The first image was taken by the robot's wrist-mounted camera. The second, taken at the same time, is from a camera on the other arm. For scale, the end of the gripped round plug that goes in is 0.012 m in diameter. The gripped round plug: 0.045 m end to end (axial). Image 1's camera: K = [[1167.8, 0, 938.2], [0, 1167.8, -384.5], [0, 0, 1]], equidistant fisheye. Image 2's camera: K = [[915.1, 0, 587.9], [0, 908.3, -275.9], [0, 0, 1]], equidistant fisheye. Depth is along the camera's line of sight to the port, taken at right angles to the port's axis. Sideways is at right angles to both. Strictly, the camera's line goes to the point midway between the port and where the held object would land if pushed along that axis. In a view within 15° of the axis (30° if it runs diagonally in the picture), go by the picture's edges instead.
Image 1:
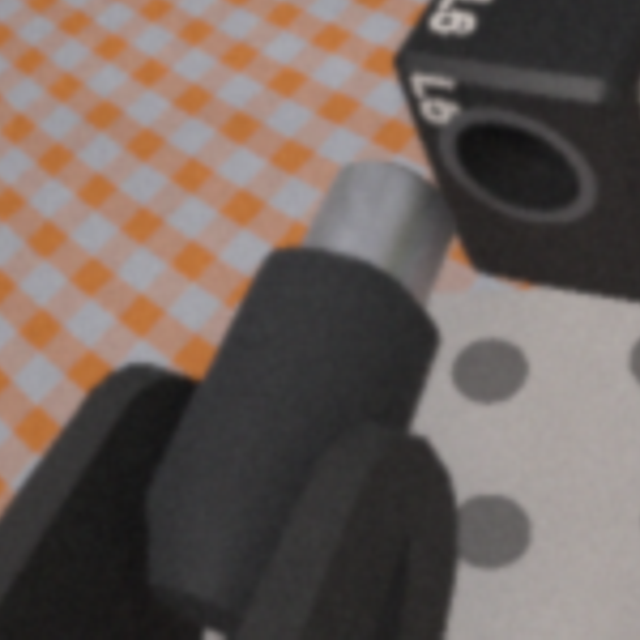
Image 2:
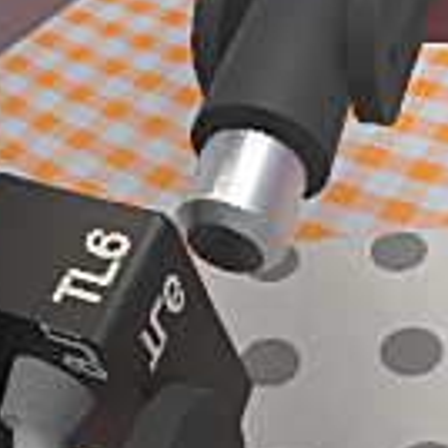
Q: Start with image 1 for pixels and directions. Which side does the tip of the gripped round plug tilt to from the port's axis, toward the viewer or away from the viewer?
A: Away

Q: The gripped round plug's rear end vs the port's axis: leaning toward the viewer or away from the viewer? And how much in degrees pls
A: Toward, 2 deg

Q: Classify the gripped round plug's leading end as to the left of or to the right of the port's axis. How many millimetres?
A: Left, 8.4 mm

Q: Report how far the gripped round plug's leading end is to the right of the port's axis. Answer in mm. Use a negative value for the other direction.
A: -8.4

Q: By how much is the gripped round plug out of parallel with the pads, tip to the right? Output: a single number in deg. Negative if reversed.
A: 0

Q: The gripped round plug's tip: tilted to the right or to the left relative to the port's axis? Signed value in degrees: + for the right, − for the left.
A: -3

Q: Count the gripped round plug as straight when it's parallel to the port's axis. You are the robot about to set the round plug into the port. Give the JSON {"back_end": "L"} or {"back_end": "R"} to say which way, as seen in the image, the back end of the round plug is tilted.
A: {"back_end": "R"}

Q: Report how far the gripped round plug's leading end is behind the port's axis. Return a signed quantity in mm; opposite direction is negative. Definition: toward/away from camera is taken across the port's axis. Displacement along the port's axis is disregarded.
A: 5.7

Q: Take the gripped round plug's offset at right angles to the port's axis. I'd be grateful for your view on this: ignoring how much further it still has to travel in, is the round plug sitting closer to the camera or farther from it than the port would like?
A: farther

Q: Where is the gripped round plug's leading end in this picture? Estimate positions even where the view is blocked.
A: (400, 192)

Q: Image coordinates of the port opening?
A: (516, 168)

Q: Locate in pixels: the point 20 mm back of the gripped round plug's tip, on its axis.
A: (325, 363)

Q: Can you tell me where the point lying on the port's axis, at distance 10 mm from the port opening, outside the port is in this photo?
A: (479, 248)

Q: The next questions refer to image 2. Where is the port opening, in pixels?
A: (118, 261)

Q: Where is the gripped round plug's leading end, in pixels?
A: (224, 249)

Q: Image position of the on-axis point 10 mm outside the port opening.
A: (155, 194)

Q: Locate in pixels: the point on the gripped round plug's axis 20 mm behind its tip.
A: (272, 120)

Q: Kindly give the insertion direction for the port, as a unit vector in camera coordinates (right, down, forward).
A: [-0.05, 0.33, -0.94]

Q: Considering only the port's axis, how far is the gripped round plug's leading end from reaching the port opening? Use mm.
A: 5.0 mm

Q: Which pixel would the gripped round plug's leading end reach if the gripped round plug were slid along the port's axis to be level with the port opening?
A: (208, 286)

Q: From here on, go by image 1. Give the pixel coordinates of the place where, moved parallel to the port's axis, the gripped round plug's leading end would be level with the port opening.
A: (421, 154)
